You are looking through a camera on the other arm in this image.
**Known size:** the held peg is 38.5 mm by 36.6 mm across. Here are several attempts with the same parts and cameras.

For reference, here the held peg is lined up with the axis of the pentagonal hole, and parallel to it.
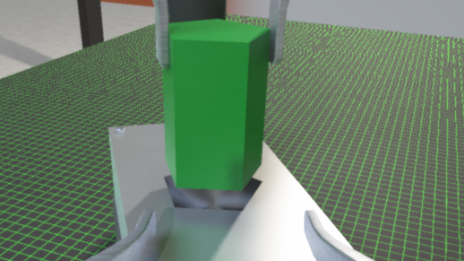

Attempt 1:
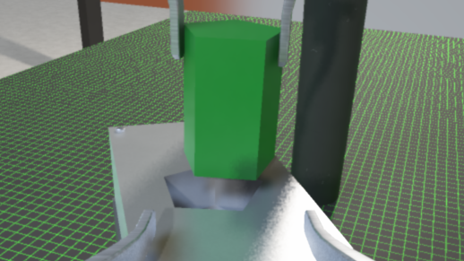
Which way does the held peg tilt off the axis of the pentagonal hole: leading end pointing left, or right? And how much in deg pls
0°
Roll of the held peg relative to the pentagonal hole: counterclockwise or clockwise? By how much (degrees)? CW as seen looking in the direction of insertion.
1° clockwise
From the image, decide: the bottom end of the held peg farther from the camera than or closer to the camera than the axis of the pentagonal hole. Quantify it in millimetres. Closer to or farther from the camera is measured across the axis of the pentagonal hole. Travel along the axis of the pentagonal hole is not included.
12.6 mm farther
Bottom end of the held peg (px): [228, 160]
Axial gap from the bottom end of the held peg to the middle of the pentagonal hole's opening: 5.7 mm
